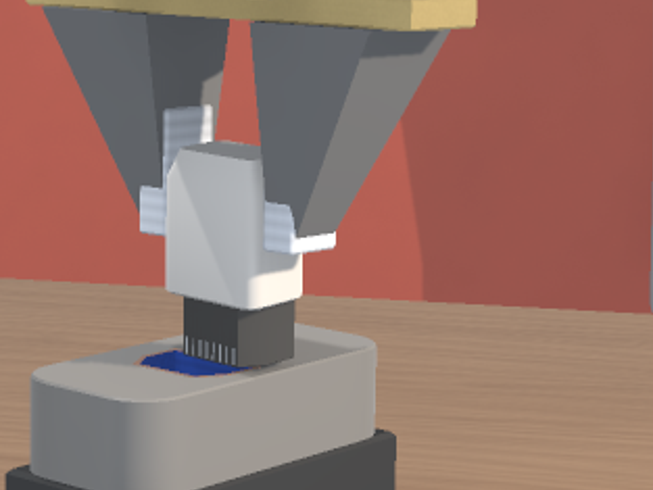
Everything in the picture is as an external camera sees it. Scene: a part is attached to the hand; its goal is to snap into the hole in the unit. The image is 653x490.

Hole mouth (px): (190, 364)
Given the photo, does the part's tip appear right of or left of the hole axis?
Right
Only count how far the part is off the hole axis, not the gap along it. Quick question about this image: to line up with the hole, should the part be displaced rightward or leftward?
It should be displaced leftward.
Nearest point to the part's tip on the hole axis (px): (190, 356)
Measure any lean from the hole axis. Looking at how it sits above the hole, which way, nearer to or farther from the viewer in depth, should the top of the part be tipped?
Away from the viewer
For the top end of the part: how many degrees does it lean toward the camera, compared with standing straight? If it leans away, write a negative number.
+2°
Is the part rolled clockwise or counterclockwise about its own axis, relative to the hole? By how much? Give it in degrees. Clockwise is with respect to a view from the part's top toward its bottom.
0°
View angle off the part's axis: 75°
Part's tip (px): (232, 355)
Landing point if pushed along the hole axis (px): (232, 362)
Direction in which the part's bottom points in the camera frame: [-0.01, 0.99, 0.13]
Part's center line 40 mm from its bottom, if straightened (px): (235, 159)
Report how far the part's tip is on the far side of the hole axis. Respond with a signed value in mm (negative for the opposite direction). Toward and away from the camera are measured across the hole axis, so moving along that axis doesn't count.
+2
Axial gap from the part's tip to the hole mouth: 2 mm
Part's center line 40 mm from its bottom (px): (235, 160)
